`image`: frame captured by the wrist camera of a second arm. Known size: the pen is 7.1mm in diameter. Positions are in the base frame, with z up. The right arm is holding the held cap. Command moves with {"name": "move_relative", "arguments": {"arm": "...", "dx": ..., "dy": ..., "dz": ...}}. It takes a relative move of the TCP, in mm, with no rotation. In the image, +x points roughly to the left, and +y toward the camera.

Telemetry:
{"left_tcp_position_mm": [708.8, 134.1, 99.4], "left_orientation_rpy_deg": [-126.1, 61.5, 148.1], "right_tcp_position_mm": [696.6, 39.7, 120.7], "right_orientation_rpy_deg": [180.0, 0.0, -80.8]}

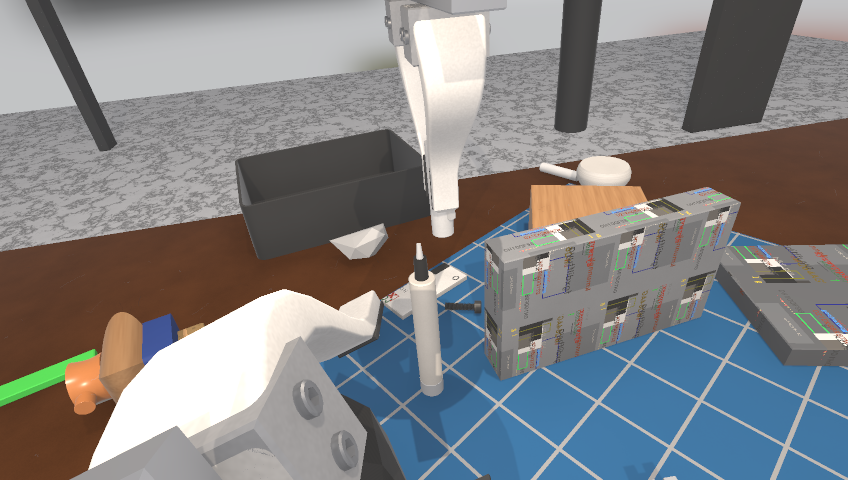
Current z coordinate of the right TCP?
120.7 mm
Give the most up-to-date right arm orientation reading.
[180.0, 0.0, -80.8]
